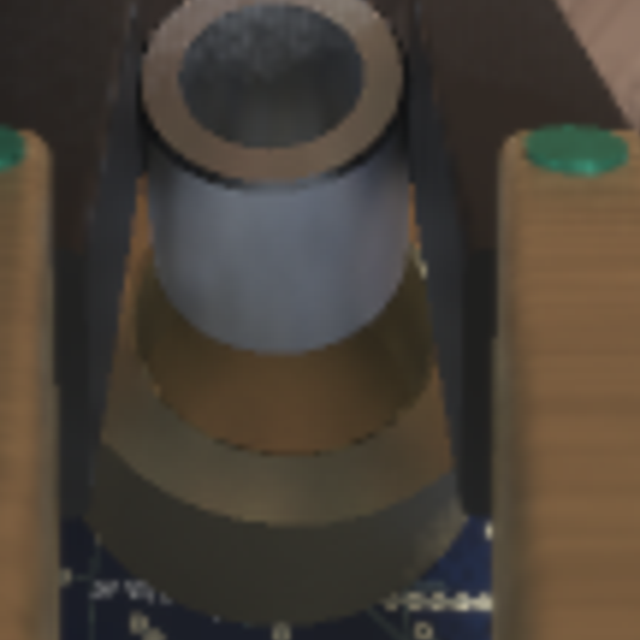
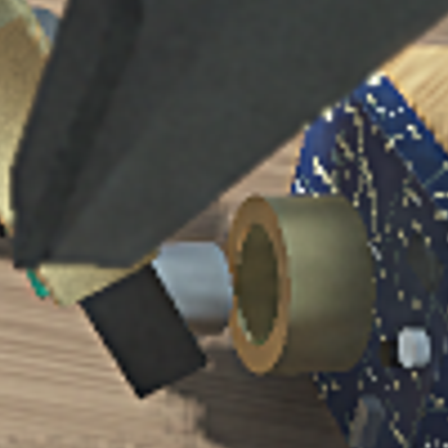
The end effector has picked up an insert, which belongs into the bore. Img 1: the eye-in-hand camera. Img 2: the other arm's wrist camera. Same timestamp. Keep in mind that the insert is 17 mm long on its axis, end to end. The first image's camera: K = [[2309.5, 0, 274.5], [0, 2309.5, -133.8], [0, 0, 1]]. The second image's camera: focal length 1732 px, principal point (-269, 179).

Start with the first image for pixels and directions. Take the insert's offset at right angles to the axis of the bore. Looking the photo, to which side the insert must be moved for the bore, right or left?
Right

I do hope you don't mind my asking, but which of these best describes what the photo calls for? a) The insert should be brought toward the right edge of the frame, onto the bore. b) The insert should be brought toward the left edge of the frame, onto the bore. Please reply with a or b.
a

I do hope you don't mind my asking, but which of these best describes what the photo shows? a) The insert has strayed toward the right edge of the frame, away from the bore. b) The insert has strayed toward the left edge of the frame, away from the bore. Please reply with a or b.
b

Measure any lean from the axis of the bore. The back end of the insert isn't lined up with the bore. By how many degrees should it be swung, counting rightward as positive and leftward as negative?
+5.3°

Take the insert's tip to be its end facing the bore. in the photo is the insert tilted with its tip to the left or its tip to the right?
right

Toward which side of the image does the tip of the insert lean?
Right
